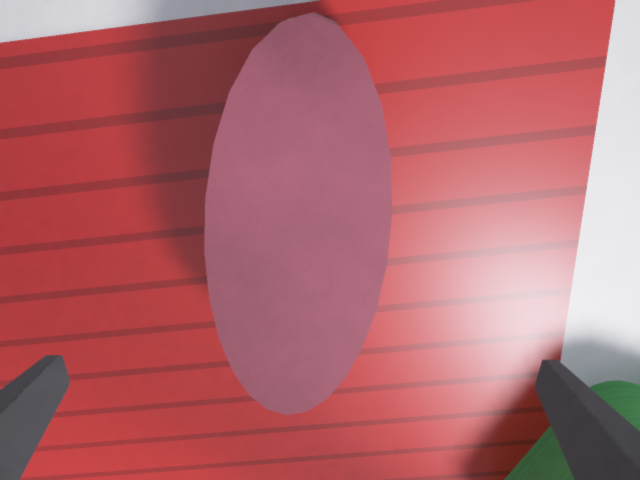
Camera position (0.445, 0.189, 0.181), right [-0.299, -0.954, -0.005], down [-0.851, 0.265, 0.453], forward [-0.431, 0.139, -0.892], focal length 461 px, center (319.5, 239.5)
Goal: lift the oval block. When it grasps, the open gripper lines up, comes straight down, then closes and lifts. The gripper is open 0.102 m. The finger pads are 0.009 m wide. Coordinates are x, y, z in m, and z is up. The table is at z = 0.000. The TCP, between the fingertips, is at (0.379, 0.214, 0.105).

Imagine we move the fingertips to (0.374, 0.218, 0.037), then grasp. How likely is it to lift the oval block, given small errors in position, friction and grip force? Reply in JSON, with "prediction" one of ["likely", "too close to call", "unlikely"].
{"prediction": "likely"}
